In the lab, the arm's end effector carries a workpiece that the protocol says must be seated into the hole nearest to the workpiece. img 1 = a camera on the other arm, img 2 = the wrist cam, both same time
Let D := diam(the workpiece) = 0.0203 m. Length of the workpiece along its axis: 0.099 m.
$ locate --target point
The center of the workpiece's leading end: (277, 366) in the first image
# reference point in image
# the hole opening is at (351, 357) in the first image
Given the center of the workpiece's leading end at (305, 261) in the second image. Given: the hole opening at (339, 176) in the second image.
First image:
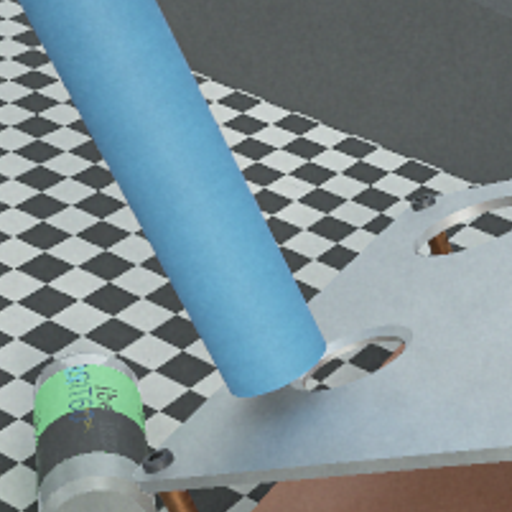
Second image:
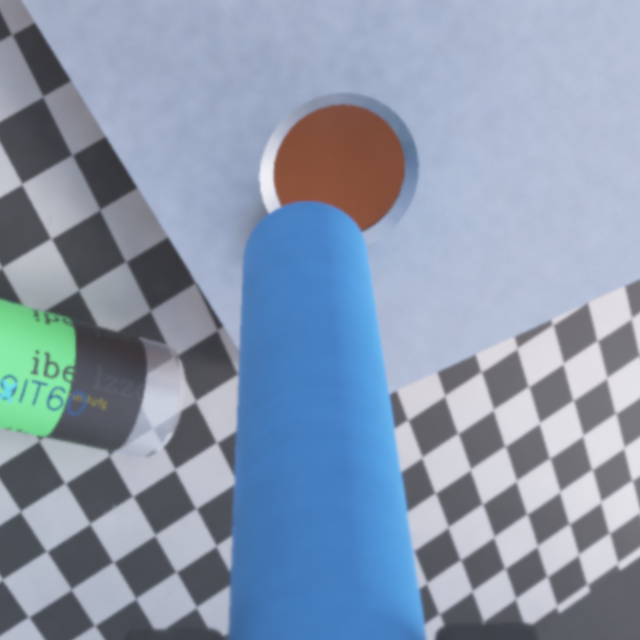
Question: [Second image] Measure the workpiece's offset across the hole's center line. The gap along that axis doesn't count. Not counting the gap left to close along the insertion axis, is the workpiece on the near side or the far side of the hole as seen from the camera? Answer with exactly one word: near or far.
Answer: far
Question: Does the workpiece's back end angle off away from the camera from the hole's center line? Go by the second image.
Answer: yes
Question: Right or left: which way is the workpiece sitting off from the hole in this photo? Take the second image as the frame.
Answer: left
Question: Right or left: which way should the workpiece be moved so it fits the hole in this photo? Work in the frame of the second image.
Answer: right
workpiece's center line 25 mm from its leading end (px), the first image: (217, 251)
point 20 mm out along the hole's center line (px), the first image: (310, 262)
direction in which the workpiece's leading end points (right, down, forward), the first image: [0.40, 0.81, 0.43]
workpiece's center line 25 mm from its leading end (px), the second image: (309, 341)
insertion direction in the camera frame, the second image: [0.04, -0.64, 0.77]
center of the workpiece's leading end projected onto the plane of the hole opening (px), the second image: (304, 251)
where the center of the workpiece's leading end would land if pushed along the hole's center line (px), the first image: (286, 385)
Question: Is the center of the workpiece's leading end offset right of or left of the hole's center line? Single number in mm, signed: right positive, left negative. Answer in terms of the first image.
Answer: -13.4
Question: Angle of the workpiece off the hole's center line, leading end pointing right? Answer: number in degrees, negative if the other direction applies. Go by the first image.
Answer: 3
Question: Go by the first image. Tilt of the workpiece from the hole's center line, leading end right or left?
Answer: right
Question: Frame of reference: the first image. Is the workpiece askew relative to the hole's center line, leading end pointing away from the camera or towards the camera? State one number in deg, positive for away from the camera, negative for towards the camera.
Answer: 2
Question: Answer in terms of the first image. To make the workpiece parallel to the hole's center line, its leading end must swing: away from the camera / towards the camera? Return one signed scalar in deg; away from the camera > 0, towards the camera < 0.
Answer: -2
